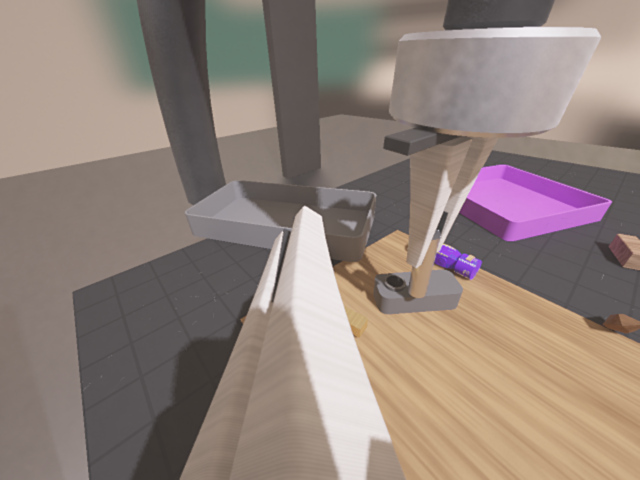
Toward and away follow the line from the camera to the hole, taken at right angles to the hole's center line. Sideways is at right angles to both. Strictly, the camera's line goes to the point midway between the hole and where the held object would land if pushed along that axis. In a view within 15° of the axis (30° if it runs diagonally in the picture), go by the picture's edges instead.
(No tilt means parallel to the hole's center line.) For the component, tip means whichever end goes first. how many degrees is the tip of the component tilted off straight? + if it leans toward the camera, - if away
-7°
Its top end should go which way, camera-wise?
Away from the camera.
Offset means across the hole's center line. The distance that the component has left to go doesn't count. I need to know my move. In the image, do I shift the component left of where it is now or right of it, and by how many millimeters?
Left of it, 20 mm
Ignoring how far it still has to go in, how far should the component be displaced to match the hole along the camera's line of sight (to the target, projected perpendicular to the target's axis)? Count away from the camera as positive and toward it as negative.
+12 mm
